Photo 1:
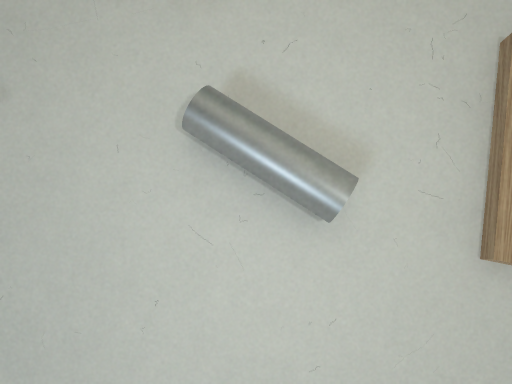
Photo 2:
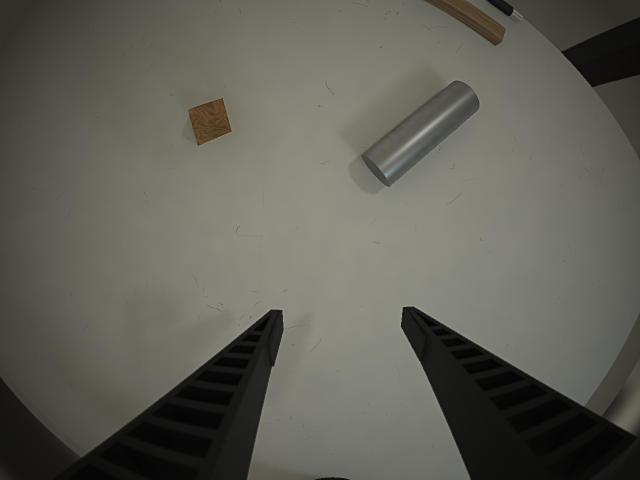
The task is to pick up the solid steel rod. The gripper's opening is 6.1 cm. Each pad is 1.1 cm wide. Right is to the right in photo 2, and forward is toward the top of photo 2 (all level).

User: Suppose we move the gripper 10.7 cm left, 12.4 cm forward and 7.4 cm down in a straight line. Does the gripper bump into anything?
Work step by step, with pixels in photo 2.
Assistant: Path of the gripper's tip: (343, 319) to (198, 117)
Height above the table: 11.8 cm to 4.3 cm
Nothing is in the way.
Answer: No.
